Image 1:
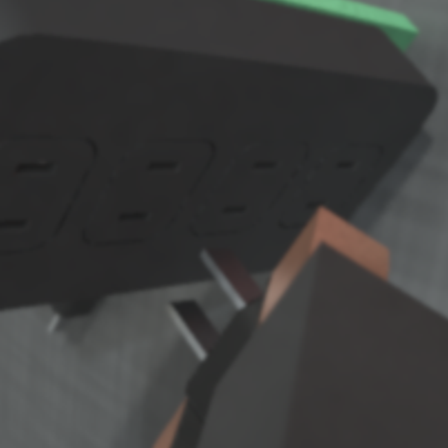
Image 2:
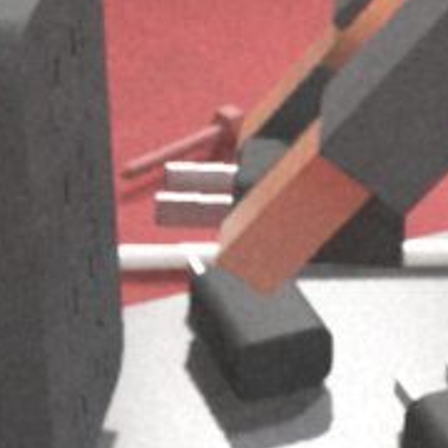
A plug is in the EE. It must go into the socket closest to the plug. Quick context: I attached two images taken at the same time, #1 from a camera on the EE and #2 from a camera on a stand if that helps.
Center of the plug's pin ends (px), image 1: [195, 276]
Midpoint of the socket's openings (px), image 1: [148, 193]
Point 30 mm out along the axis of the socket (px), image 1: [234, 325]
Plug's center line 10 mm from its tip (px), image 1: [227, 320]
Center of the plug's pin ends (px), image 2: [160, 194]
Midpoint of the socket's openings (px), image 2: [74, 176]
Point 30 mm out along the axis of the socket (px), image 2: [225, 187]
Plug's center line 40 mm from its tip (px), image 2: [368, 204]
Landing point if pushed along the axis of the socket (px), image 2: [72, 188]
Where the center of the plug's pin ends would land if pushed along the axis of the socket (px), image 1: [148, 202]
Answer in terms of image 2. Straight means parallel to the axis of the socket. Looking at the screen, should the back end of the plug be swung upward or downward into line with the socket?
downward
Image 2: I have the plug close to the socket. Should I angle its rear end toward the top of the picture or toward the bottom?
Bottom
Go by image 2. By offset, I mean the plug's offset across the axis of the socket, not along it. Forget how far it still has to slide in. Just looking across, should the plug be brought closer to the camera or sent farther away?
farther away
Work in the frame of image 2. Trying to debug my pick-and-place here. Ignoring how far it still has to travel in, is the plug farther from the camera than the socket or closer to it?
Closer
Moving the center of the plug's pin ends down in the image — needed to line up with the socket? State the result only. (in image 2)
No
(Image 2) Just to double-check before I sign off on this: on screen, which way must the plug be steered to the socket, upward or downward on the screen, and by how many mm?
Upward, 2.3 mm
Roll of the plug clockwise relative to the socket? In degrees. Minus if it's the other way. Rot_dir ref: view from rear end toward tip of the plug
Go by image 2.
4.3
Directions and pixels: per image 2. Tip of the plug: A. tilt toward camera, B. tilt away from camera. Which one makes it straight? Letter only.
B
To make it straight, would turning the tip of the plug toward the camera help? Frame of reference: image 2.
No
